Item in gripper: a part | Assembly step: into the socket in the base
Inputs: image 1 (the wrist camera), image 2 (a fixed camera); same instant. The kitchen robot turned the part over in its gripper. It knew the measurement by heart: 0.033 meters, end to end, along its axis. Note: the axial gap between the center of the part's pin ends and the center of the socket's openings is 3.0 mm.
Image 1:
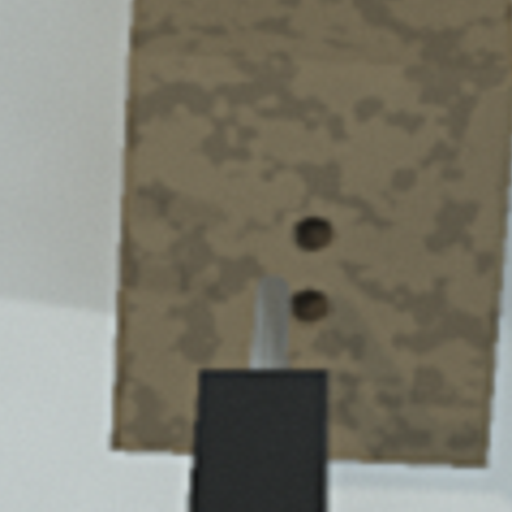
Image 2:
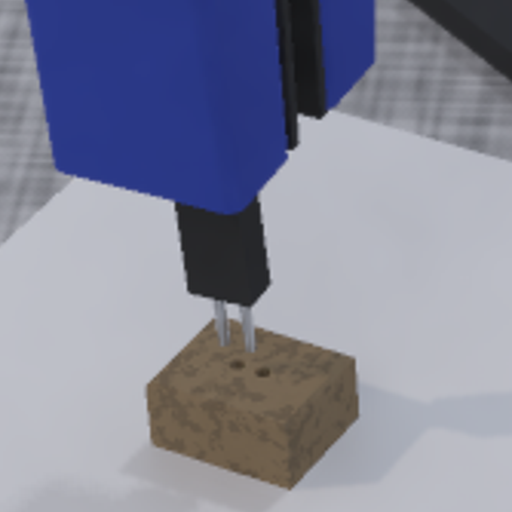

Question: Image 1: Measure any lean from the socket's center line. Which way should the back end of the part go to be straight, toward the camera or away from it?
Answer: Away from the camera, by 2°.
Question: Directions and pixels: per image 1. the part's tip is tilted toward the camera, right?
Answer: no
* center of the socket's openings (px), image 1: (311, 273)
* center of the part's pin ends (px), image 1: (273, 327)
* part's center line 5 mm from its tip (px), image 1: (266, 437)
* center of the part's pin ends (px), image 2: (238, 346)
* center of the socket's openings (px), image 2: (250, 368)
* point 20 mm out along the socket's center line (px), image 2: (233, 176)
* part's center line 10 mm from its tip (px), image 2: (224, 251)
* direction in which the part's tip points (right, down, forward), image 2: [0.05, 0.78, 0.63]
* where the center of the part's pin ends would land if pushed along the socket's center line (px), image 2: (240, 374)
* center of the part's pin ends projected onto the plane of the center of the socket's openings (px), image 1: (275, 263)
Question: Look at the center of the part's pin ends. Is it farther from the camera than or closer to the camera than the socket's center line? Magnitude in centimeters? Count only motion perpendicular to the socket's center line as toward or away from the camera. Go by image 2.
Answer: 0.07 cm closer
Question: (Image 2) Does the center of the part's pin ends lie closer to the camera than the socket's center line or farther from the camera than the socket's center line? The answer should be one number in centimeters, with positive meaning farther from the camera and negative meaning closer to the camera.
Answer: -0.07
